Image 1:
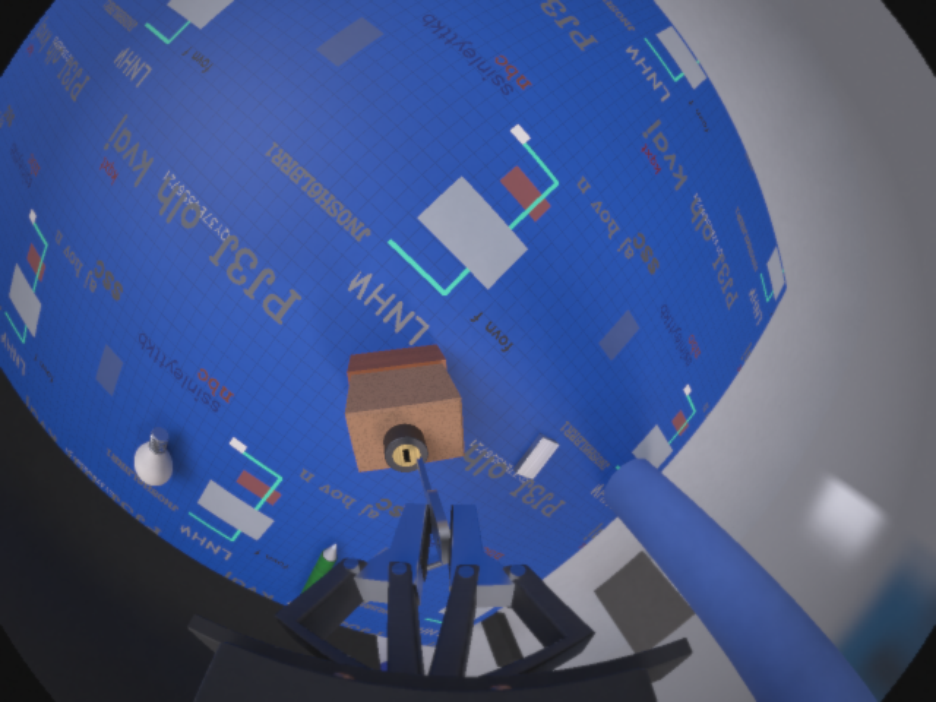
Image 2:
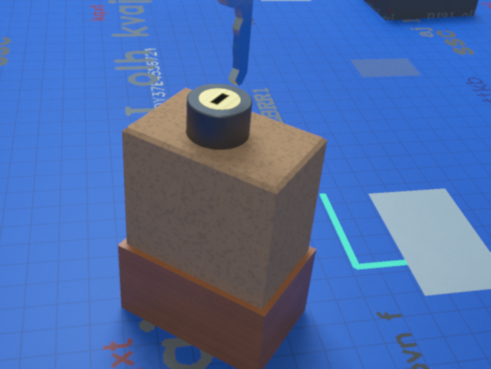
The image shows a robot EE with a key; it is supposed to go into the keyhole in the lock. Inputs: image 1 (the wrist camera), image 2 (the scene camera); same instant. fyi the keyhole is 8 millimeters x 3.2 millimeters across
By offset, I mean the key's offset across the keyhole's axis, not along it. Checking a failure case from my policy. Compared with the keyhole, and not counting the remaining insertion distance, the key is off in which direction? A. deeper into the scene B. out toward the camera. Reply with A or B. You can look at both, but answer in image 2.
B

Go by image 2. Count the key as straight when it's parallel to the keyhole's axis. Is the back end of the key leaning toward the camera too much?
Yes

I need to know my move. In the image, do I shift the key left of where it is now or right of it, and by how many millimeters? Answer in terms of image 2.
Left of it, 5.2 mm

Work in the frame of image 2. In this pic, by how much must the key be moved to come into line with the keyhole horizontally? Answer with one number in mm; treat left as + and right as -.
+5.2 mm
